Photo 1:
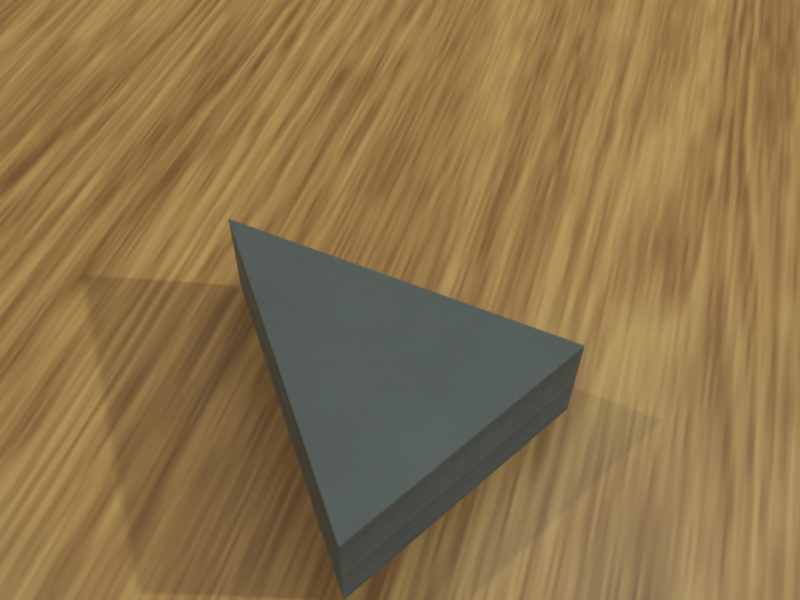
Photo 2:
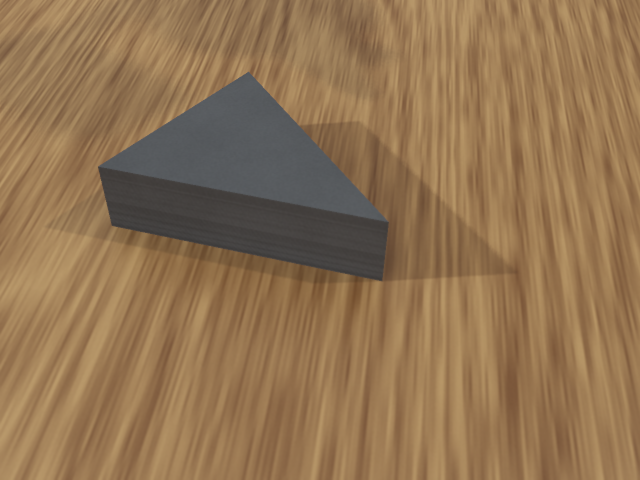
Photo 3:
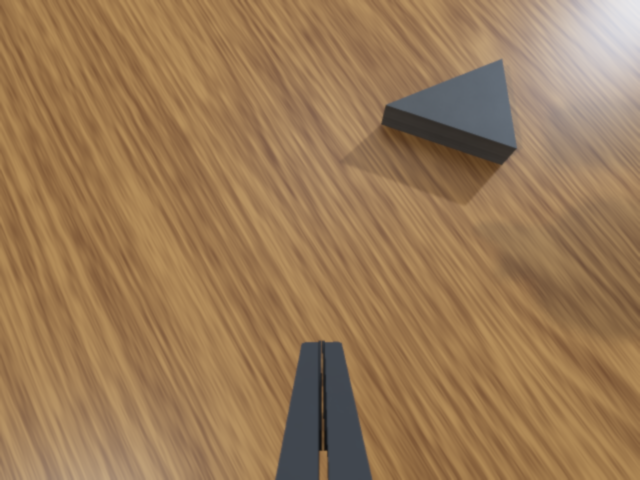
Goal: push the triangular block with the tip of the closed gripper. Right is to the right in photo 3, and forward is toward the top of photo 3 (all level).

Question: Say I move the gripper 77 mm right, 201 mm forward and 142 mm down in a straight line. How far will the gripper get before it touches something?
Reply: All the way
